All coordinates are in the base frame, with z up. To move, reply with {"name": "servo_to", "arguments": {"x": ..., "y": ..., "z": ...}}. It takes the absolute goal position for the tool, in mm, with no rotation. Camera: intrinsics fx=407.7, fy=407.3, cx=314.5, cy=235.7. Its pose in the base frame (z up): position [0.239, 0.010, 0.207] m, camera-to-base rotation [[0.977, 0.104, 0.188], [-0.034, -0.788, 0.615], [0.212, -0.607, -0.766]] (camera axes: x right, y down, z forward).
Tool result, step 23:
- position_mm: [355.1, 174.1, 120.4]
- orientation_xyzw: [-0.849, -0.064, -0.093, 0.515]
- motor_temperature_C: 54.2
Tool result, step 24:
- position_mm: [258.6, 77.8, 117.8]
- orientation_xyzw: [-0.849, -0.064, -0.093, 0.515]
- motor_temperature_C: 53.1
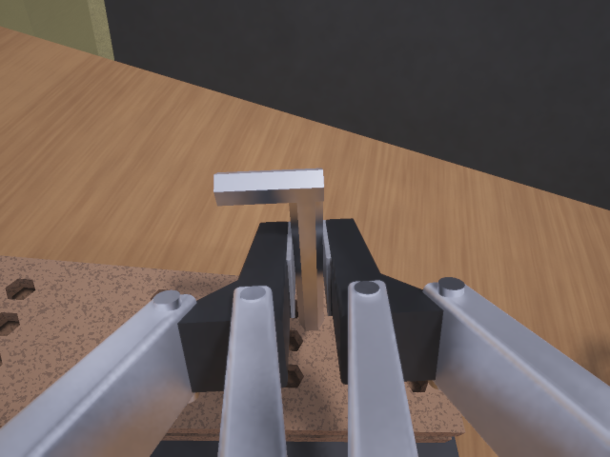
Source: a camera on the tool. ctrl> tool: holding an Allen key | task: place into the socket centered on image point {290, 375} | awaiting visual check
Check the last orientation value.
[-0.849, -0.064, -0.093, 0.515]
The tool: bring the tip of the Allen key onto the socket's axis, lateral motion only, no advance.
{"name": "servo_to", "arguments": {"x": 254.0, "y": 64.5, "z": 117.8}}
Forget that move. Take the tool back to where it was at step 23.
{"name": "servo_to", "arguments": {"x": 355.1, "y": 174.1, "z": 120.4}}
